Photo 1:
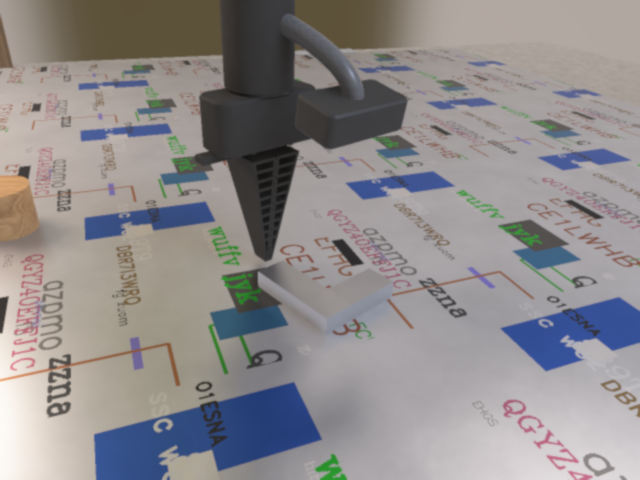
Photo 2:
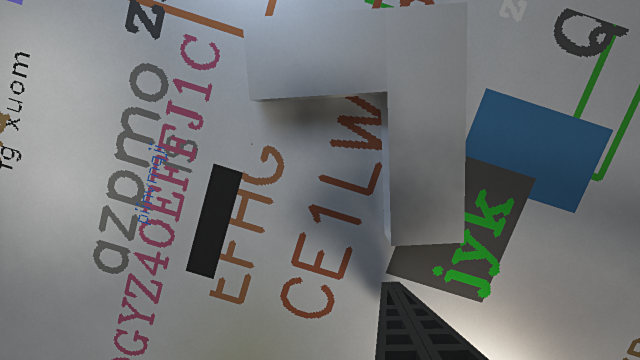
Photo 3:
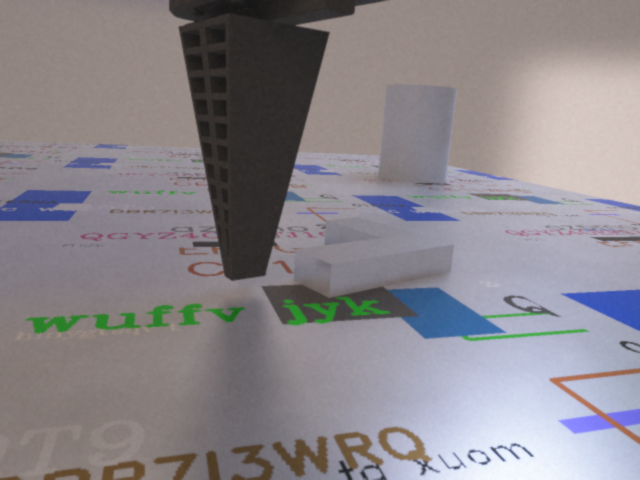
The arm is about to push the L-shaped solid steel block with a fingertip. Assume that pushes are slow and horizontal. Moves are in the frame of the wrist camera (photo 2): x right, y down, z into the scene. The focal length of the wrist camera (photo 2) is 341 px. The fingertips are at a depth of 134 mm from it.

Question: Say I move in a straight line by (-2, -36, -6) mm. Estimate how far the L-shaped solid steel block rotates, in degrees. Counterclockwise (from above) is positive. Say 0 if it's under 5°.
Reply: 0

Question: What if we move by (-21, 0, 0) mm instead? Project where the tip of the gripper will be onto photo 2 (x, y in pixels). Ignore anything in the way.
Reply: (336, 299)

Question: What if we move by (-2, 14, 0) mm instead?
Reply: (386, 335)

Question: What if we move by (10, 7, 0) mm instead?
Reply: (415, 318)
